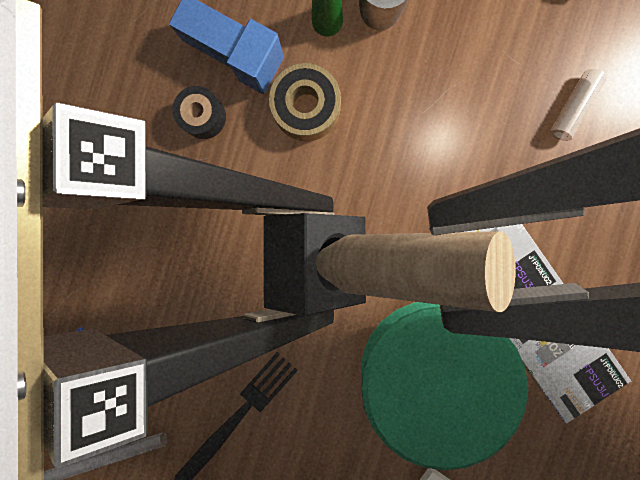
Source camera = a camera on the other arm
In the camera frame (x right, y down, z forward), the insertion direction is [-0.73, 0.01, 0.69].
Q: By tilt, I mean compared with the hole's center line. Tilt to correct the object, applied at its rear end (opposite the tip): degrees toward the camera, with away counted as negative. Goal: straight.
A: -2°
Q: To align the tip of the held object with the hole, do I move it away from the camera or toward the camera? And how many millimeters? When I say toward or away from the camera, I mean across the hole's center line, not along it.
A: away, 6.9 mm
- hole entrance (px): [338, 264]
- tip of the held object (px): [326, 262]
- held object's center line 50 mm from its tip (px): [467, 269]
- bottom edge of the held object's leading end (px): [325, 277]
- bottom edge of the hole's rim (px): [336, 291]
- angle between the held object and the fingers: 33°
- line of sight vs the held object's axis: 45°
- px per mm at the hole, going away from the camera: 1.8
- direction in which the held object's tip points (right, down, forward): [-0.70, 0.01, 0.71]
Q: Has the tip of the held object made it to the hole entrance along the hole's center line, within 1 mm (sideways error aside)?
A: yes
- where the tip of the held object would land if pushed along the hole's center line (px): [325, 262]
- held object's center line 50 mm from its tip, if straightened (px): [470, 270]
